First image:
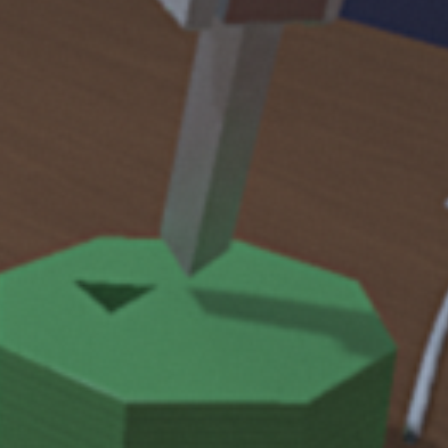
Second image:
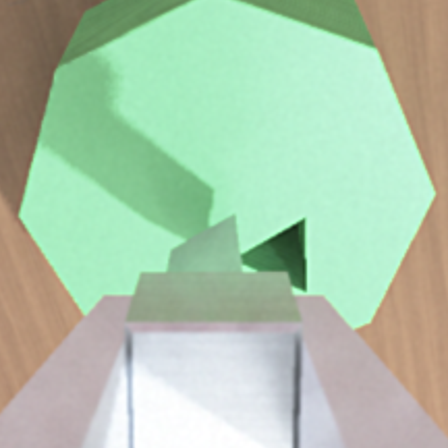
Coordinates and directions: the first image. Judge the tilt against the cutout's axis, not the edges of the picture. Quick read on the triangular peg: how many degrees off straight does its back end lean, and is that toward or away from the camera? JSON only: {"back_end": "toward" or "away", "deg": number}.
{"back_end": "toward", "deg": 14.4}
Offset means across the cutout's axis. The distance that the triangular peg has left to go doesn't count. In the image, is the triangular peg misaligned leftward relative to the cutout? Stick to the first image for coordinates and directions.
No
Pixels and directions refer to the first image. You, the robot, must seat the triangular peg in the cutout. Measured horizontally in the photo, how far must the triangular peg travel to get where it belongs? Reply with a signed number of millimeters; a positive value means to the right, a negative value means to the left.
-16.7 mm
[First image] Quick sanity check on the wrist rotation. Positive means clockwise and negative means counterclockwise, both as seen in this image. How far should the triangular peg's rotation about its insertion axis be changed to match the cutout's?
-3.7°
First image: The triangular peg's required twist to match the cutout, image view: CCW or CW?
CCW
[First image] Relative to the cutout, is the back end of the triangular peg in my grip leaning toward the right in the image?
Yes
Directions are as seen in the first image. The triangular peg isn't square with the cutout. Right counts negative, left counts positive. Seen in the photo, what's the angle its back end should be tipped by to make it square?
5.9°
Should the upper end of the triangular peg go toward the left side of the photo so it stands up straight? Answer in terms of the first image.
Yes
